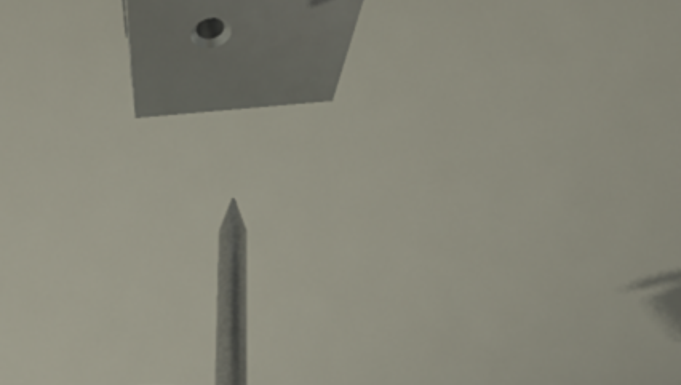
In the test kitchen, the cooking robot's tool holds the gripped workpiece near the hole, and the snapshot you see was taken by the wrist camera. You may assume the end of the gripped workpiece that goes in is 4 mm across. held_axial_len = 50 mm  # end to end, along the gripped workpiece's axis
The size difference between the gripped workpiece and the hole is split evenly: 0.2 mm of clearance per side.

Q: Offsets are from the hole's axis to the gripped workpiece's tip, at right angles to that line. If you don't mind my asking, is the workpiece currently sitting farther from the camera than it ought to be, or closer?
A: farther

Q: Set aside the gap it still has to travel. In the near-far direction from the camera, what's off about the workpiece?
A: It's too far from the camera.

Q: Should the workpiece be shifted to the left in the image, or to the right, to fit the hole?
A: It should be shifted to the right.

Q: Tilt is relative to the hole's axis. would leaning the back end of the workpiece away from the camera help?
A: yes

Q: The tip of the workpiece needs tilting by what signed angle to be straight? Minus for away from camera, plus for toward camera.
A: +11°

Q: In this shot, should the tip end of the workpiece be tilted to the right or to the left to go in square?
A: It should be tilted to the left.

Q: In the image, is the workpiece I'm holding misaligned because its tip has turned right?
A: Yes
